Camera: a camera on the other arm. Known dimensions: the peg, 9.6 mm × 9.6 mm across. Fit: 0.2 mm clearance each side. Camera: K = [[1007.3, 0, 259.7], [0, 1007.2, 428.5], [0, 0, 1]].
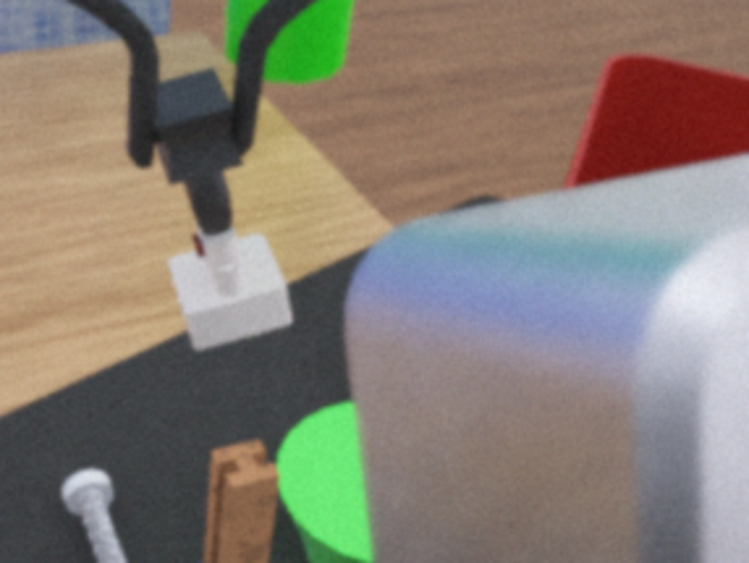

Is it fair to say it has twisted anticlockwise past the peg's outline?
No

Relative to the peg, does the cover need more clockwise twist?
No.

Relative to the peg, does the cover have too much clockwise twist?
Yes.

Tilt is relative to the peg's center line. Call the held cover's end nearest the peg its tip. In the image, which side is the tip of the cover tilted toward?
Right

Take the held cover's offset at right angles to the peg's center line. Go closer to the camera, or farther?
Closer.

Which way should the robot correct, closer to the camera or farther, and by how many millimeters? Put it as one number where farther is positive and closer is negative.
-12.6 mm

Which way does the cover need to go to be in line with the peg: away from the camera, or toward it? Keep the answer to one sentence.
It needs to go toward the camera.

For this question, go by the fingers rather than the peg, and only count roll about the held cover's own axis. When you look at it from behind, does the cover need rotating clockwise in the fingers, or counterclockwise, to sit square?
counterclockwise

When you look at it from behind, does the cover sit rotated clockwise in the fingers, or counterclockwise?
clockwise

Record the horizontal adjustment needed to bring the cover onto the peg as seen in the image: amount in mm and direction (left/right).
4.8 mm right
